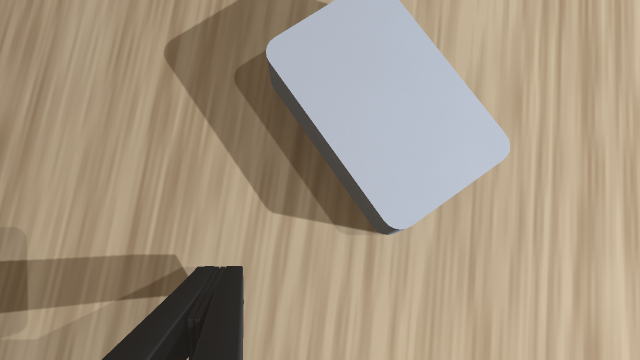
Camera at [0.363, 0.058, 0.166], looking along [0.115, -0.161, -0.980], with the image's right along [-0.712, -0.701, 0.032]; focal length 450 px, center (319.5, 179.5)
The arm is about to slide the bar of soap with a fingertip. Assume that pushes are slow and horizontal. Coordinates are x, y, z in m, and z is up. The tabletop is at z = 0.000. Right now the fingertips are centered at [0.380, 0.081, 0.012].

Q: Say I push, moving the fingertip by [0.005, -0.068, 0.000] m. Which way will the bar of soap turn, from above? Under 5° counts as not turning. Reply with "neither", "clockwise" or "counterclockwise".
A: neither

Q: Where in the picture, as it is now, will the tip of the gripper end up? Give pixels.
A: [351, 136]
